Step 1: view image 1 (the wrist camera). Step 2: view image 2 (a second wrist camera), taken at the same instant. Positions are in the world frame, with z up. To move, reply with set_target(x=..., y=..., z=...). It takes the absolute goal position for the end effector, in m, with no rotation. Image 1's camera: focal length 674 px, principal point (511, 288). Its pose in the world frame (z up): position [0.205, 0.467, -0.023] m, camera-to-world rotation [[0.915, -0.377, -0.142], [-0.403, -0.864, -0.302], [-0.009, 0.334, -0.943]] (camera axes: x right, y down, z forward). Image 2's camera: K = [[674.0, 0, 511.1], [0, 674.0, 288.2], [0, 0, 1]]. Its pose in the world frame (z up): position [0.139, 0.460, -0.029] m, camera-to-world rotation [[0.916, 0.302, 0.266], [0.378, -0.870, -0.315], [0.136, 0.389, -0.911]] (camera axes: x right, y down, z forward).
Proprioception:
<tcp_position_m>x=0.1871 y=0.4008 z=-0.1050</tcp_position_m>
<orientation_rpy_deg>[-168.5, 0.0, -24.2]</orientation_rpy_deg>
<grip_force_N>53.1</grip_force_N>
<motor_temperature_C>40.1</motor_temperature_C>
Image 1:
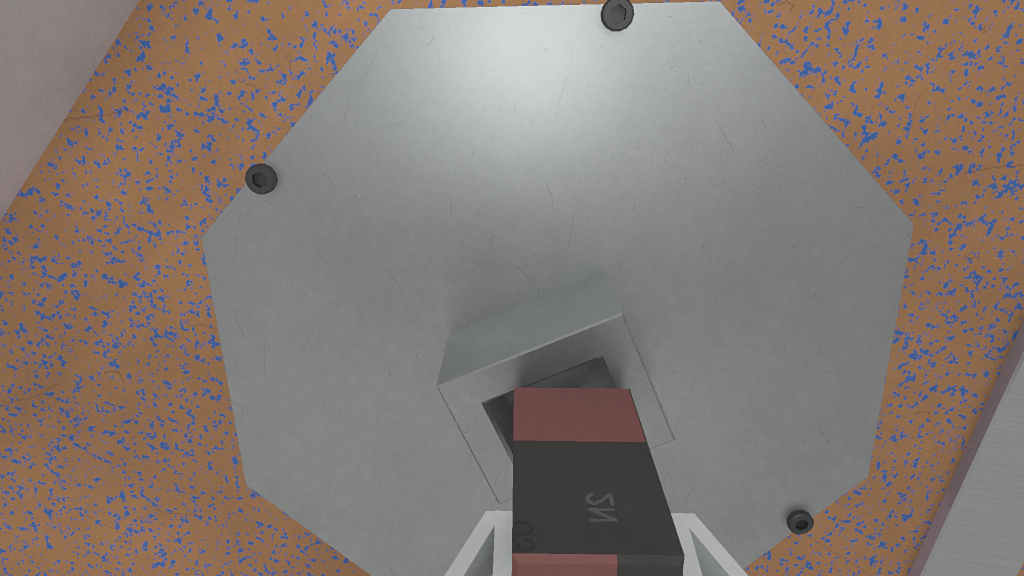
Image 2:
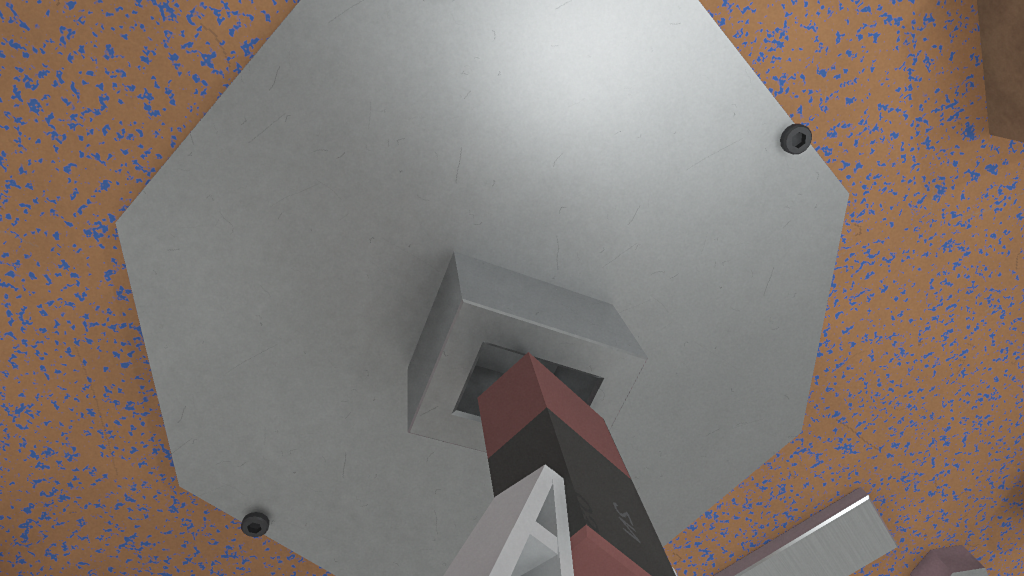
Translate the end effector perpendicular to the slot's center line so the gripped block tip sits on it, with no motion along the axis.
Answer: set_target(x=0.1846, y=0.4010, z=-0.1050)
